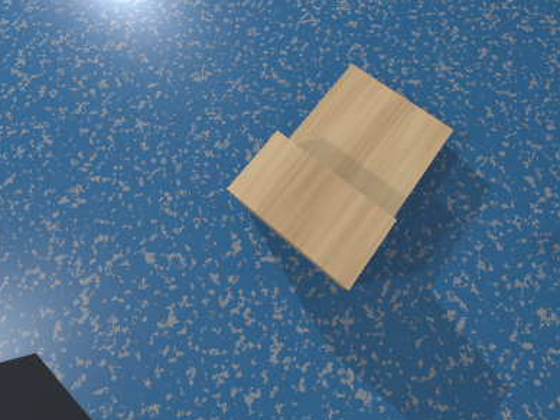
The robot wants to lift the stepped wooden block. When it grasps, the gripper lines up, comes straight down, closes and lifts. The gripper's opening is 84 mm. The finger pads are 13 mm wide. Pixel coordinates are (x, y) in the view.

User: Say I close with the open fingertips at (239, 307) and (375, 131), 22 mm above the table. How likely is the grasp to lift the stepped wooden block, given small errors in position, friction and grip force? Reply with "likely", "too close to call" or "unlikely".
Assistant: likely
